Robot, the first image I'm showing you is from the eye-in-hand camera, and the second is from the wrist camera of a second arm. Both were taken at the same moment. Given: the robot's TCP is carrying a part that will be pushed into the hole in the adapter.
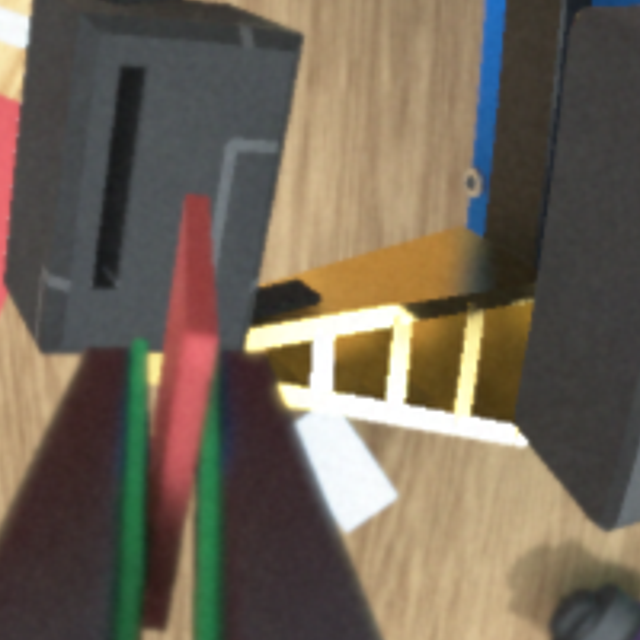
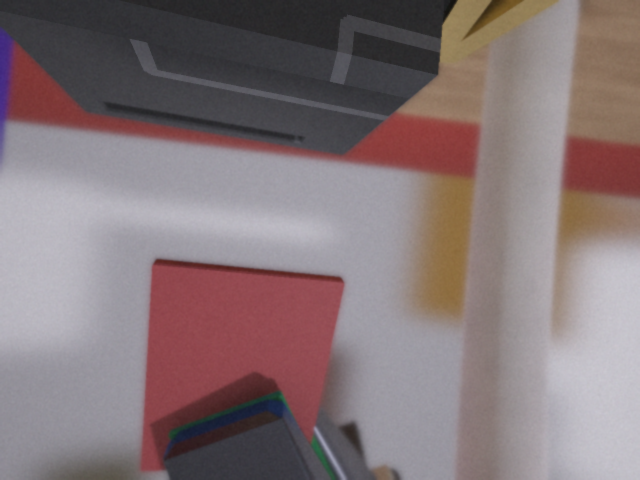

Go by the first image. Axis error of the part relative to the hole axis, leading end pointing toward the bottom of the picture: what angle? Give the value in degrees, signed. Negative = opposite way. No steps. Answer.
3
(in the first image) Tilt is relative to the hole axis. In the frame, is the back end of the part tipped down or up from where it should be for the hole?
up
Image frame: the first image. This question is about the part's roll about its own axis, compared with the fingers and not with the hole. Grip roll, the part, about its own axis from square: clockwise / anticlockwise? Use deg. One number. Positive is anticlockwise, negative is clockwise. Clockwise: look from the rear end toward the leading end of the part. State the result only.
-6
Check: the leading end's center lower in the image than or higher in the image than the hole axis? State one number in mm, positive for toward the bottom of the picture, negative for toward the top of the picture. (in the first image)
7.8
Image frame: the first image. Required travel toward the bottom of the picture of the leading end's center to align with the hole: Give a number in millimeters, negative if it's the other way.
-7.8
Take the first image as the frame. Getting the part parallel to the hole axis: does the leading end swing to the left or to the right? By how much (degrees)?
left, 20 degrees
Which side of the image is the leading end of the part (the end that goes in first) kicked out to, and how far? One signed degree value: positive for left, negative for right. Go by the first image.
-20°
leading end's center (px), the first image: [179, 316]
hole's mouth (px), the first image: [118, 180]
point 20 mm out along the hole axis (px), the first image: [184, 247]
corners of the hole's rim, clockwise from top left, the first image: [121, 66], [146, 68], [116, 287], [93, 287]
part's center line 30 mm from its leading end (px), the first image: [175, 481]
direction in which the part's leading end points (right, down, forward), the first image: [0.03, -0.51, 0.86]
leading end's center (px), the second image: [254, 269]
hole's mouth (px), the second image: [208, 124]
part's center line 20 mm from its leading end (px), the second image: [236, 399]
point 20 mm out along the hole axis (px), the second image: [190, 279]
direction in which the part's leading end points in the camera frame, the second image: [0.18, -0.94, -0.28]
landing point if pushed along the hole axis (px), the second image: [268, 131]
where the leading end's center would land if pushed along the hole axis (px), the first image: [122, 248]
